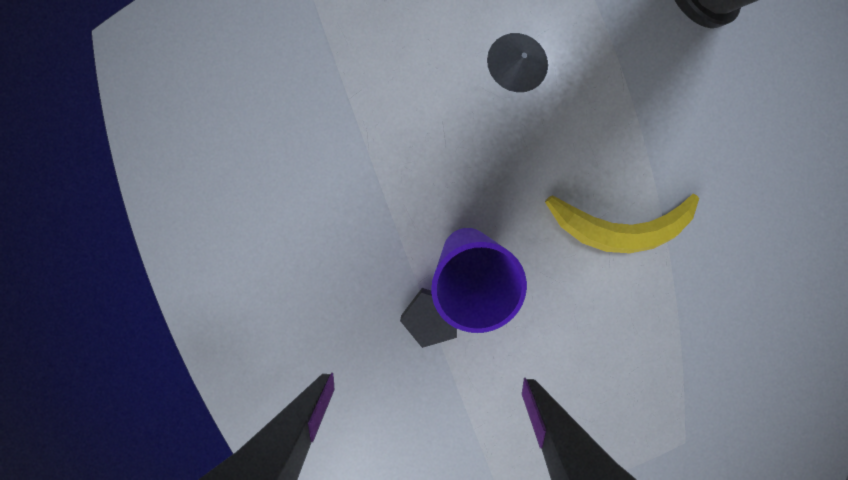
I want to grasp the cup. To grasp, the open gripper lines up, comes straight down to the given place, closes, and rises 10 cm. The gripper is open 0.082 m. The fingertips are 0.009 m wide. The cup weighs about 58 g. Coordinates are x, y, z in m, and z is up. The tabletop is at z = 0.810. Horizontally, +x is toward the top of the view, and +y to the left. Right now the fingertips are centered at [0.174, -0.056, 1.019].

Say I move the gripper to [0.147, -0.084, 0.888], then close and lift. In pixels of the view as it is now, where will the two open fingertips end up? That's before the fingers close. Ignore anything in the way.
[413, 322] and [521, 323]

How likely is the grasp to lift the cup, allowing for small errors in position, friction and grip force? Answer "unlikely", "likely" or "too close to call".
unlikely

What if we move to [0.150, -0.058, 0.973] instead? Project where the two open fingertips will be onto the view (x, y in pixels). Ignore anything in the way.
[358, 375] and [505, 378]

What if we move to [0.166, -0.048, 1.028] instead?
[312, 405] and [506, 413]

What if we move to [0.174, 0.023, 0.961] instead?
[231, 321] and [361, 331]

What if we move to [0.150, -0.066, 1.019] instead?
[359, 425] and [537, 427]

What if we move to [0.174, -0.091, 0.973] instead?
[417, 339] and [567, 339]

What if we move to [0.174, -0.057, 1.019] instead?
[334, 381] and [523, 386]

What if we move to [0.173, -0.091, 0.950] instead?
[418, 324] and [555, 325]

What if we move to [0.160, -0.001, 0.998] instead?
[245, 375] and [400, 388]
